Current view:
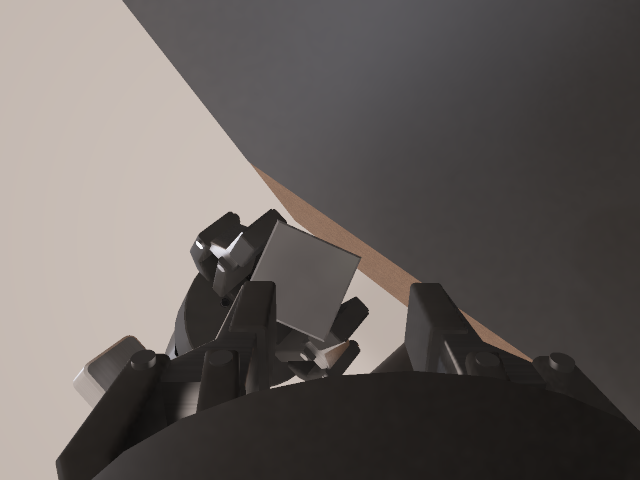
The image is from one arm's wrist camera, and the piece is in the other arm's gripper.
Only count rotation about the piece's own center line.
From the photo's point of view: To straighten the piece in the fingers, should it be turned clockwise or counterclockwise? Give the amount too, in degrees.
23° clockwise

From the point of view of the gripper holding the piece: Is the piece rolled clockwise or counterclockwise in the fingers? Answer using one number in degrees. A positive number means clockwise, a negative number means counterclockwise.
23

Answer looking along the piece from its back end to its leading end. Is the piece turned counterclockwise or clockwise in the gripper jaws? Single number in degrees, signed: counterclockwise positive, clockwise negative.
-23
